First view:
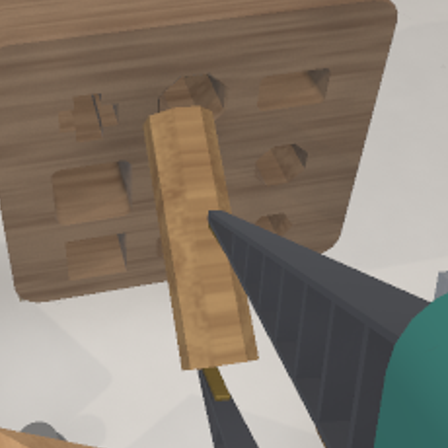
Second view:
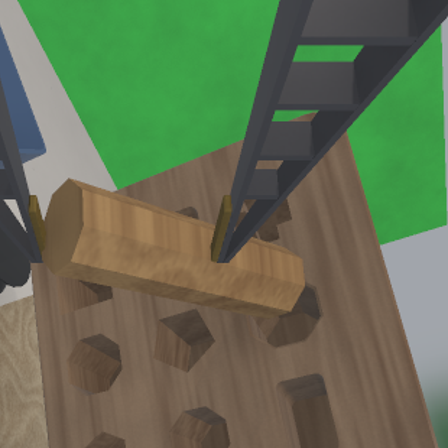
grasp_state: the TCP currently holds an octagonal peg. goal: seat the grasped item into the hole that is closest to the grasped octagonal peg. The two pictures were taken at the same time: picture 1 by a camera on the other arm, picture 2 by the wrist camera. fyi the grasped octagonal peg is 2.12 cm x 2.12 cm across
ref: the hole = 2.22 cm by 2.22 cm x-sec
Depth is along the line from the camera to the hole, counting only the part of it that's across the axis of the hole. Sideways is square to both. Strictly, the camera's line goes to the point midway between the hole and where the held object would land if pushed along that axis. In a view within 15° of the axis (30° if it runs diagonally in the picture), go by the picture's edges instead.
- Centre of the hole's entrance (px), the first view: x=192, y=103
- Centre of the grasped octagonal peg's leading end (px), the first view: x=177, y=118
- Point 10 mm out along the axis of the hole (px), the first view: x=201, y=123
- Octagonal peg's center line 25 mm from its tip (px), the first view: x=190, y=193
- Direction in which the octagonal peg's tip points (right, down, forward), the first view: [-0.14, -0.95, 0.29]
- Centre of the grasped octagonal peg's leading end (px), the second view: x=276, y=283
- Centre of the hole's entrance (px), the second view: x=282, y=311
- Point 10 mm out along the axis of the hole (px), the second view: x=277, y=301
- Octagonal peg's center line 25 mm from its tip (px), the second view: x=219, y=268
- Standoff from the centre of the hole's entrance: 6.9 mm
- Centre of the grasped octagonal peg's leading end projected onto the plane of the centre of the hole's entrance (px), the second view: x=279, y=291
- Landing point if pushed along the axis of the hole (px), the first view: x=172, y=105

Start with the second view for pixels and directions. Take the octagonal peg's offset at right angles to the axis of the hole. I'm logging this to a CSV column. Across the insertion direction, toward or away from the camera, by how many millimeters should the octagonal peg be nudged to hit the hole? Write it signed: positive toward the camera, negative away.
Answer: 6.9

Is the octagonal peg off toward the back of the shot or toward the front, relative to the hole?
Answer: Toward the back

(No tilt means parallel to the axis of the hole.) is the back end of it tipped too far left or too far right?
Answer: left

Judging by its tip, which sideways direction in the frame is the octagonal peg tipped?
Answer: Right

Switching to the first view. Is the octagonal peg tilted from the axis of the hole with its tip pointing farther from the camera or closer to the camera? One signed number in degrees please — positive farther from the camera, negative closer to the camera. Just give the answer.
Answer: -30

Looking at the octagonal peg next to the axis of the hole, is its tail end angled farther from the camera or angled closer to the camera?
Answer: Farther

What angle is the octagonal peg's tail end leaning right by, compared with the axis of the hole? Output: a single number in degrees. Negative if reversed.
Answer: -12

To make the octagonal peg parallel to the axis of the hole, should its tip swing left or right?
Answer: Left
